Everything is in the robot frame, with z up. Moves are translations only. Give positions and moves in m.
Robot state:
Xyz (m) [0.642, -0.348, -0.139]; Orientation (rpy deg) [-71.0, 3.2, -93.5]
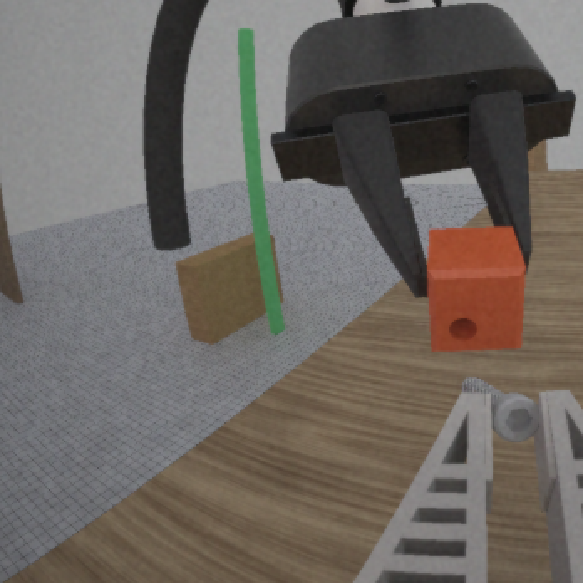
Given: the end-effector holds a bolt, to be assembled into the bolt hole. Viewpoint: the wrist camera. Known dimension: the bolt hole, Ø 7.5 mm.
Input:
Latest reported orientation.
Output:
[-71.0, 3.2, -93.5]
